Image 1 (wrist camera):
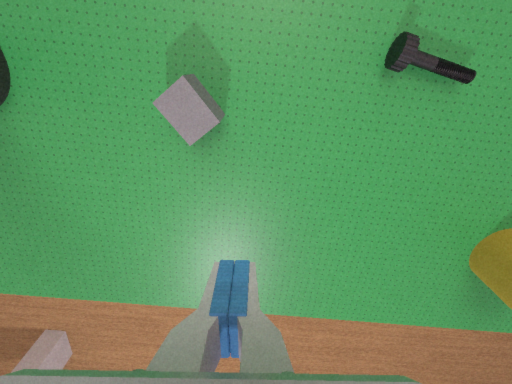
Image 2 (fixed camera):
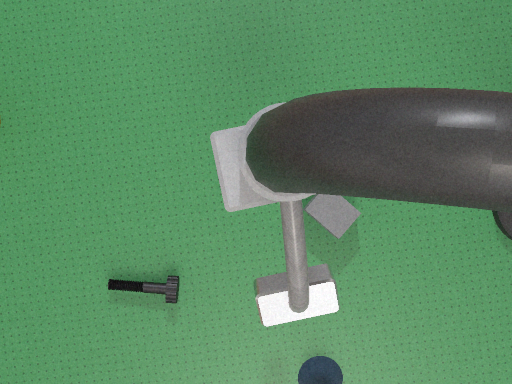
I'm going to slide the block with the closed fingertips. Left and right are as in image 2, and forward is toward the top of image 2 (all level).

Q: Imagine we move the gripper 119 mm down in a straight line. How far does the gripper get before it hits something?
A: All the way
